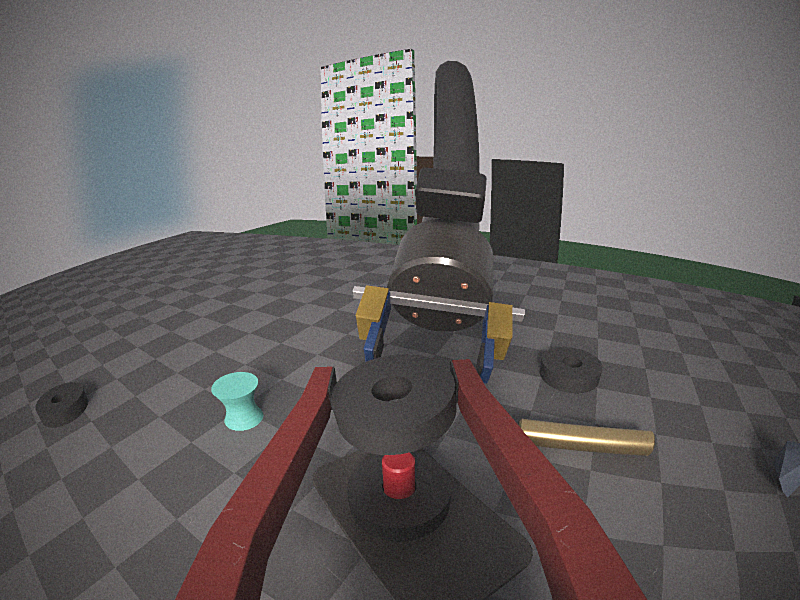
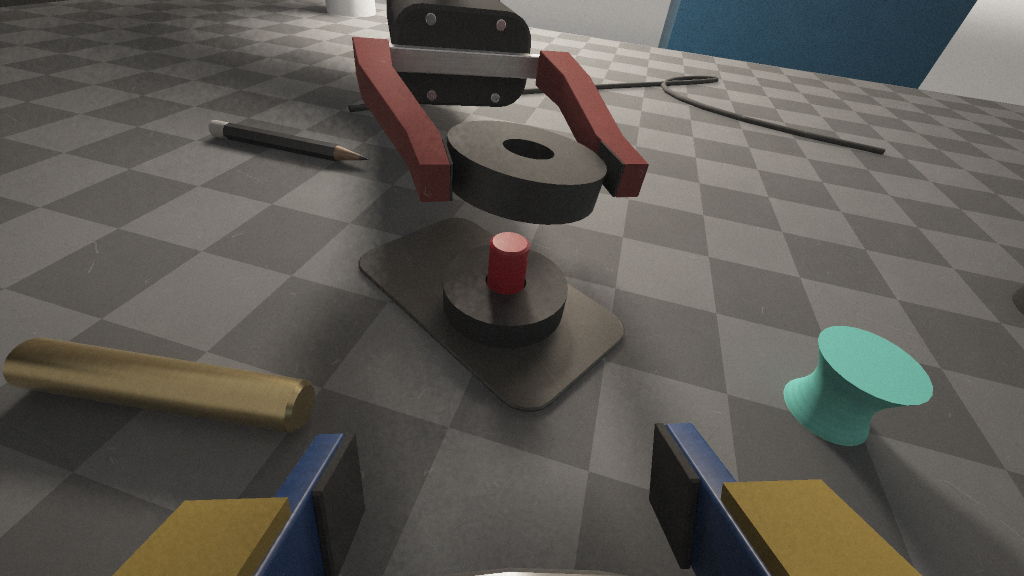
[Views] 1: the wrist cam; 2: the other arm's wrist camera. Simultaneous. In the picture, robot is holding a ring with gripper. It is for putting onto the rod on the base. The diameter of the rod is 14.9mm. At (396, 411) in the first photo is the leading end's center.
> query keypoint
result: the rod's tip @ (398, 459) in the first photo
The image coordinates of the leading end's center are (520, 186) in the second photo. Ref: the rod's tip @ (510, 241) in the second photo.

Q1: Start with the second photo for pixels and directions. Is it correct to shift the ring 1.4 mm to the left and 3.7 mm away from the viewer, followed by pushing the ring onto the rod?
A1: Not yet. Swing the ring's top 6° to the left and 4° toward the viewer, pivoting on its leading end. Then make that move, and guide it straight on.
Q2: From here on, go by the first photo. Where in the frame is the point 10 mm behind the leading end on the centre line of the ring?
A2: (392, 393)
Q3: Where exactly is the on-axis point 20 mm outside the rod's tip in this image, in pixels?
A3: (397, 426)
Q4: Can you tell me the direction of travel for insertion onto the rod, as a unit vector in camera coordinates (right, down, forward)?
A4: [0.02, 0.93, 0.36]
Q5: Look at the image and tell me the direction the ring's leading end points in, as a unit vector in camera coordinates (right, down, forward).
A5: [0.14, 0.91, 0.40]
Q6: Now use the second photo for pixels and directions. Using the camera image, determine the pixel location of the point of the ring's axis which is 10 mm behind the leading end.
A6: (526, 156)
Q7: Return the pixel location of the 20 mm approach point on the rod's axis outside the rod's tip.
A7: (515, 193)
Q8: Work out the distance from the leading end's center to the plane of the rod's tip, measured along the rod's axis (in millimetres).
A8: 24.8 mm
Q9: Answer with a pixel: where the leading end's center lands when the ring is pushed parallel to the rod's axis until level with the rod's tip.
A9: (513, 248)
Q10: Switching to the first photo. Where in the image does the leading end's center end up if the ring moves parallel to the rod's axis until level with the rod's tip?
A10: (397, 453)
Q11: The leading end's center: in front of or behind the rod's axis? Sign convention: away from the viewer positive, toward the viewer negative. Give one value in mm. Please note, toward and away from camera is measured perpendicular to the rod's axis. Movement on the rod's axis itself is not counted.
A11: +3.9
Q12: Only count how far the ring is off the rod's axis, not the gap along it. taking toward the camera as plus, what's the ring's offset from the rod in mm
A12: -3.9 mm
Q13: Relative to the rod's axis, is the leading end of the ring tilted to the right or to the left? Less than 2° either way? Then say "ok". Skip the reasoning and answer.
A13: Right
